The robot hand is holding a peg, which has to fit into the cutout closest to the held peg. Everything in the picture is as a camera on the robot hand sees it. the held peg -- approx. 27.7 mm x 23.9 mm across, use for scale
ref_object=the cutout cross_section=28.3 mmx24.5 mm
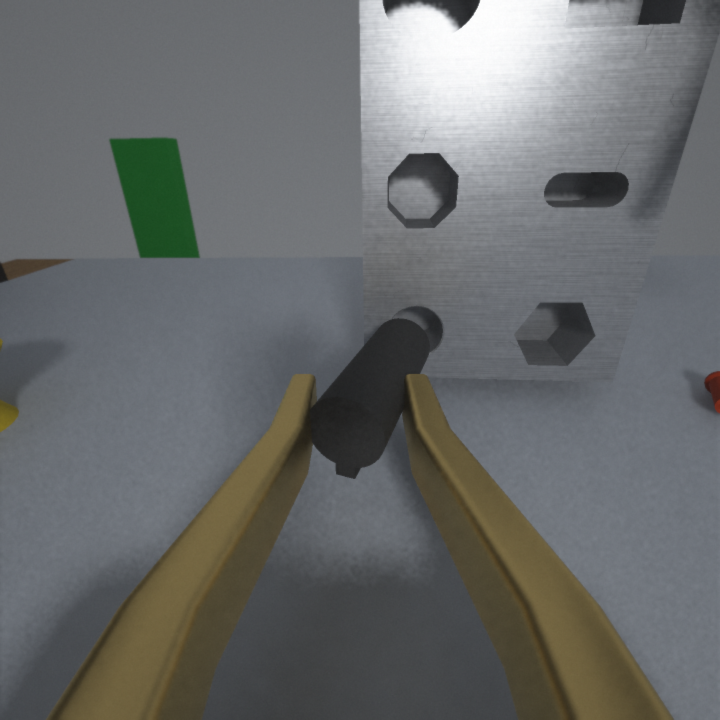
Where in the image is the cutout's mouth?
[415, 332]
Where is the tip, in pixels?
[401, 345]
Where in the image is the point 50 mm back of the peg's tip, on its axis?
[361, 407]
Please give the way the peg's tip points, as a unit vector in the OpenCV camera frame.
[0.34, -0.42, 0.84]
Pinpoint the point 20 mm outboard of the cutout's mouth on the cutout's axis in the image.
[417, 351]
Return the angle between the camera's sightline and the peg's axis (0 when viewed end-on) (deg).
27°
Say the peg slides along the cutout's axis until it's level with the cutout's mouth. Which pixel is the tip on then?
[401, 330]
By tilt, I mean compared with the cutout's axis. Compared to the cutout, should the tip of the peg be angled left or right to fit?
Left.
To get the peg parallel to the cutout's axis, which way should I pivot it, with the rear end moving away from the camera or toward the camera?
away
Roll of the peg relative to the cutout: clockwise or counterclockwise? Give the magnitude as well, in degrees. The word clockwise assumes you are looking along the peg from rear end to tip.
clockwise, 1°
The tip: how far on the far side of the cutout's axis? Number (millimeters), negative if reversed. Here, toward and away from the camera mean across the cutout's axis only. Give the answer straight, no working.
-1
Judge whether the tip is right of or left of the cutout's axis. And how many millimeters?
left, 6 mm
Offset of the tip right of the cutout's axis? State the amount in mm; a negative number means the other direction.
-6
